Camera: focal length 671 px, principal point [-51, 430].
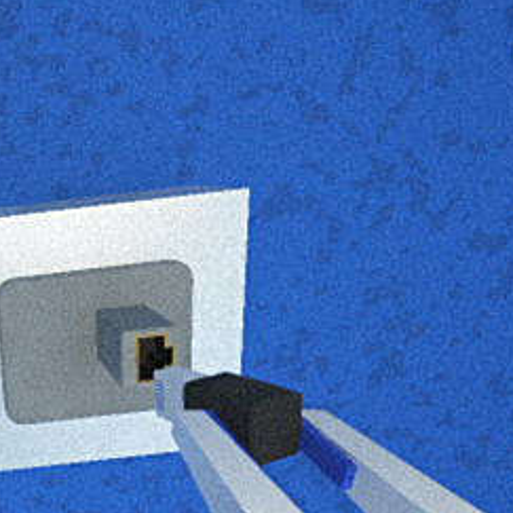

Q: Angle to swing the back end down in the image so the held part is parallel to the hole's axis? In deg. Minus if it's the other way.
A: +4
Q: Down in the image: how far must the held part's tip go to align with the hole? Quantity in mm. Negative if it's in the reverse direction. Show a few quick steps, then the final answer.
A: Tip at [165, 390], hole at [151, 358]
Gap along the axis ≈ 11.1 mm
Pushed straight in, it lands at [152, 377]
Its miss has a component of 19.2 px down in the image
Scale that way ≈ 3.7 px/mm
Offset = 19.2 / 3.7 = 5.2 mm
Answer: -5.2
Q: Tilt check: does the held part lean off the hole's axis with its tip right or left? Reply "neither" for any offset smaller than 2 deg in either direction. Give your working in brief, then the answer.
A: Tip at [165, 390]
30 mm back along its center line: [254, 421]
If it were straight, that would be at [212, 435]
The difference has a component of 43.2 px right
At about 4.78 px/mm, that's 43.2 / 4.78 = 9.0 mm
Its back end leans asin(9.0 / 30) = 17° that way, so its tip points left
Answer: left
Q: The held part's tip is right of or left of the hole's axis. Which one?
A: right
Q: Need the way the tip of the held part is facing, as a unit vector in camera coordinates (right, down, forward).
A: [-0.32, -0.27, 0.91]
